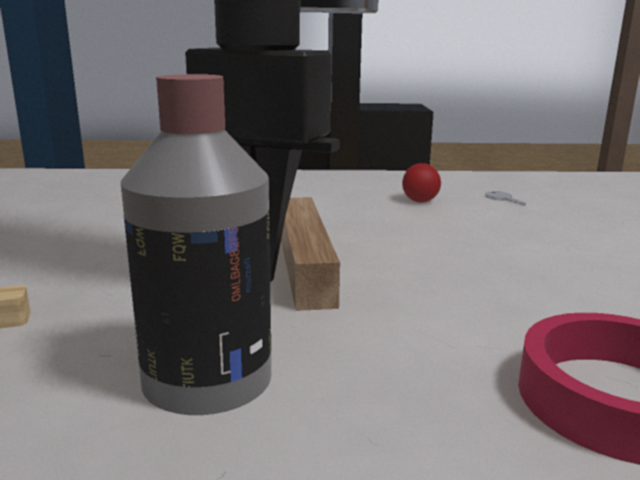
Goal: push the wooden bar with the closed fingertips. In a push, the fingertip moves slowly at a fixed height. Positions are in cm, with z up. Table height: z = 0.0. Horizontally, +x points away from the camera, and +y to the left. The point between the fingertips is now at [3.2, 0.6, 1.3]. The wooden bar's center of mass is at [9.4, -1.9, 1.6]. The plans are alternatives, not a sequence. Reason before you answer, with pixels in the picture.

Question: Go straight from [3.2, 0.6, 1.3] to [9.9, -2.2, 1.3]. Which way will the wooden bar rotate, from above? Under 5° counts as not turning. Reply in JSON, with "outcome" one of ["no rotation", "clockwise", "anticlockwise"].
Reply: Center of mass: [304, 245]
Path: [263, 280] to [308, 246]
The line of the push goes through the center of mass.
The fingertip meets that side 60° from head-on, so it slides along it, and the force ends up right of the center of mass.
That turns it counterclockwise.
Answer: {"outcome": "anticlockwise"}

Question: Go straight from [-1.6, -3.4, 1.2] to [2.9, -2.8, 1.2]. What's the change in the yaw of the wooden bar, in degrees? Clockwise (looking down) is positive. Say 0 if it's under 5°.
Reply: Center of mass: [304, 245]
Path: [325, 318] to [315, 286]
The line of the push goes through the center of mass.
That leaves almost no lever to turn it.
Answer: 0

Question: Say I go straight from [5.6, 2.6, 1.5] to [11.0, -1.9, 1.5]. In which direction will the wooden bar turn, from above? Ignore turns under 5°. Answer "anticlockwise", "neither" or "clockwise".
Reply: Center of mass: [304, 245]
Path: [236, 264] to [305, 238]
Looking along the push, its line passes 1.1 cm left of the center of mass.
Pushing on the left turns it clockwise.
Answer: clockwise

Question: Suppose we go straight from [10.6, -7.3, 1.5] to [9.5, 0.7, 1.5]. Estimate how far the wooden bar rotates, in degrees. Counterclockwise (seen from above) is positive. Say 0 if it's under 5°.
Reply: Center of mass: [304, 245]
Path: [375, 241] to [269, 245]
Looking along the push, its line passes 0.5 cm right of the center of mass.
Pushing on the right turns it counterclockwise.
Answer: 35

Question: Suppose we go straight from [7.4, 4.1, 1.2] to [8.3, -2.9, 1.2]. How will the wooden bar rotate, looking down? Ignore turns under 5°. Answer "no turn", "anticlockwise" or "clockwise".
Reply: Center of mass: [304, 245]
Path: [219, 258] to [318, 255]
Looking along the push, its line passes 1.2 cm right of the center of mass.
Pushing on the right turns it counterclockwise.
Answer: anticlockwise

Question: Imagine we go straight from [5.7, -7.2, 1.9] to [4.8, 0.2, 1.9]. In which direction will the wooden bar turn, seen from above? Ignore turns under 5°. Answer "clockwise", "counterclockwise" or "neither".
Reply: Center of mass: [304, 245]
Path: [381, 260] to [272, 264]
Looking along the push, its line passes 4.3 cm left of the center of mass.
Pushing on the left turns it clockwise.
Answer: clockwise
